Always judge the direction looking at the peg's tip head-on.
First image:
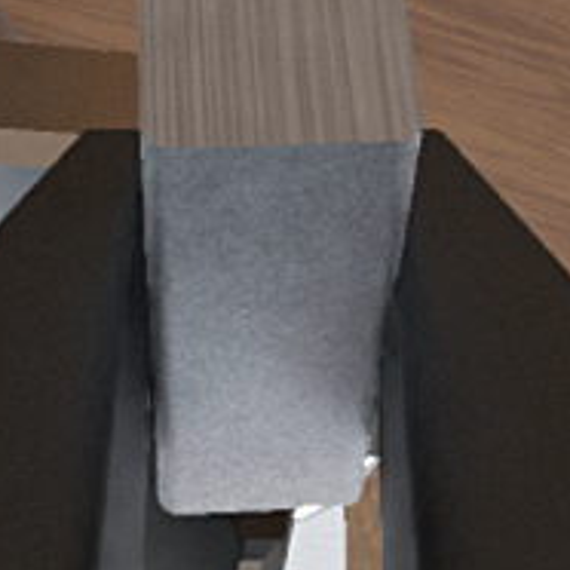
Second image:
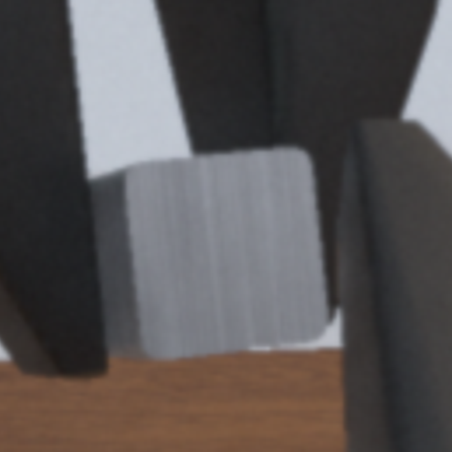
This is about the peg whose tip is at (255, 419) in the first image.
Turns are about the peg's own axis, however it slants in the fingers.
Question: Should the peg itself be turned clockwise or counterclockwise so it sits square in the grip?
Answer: Counterclockwise
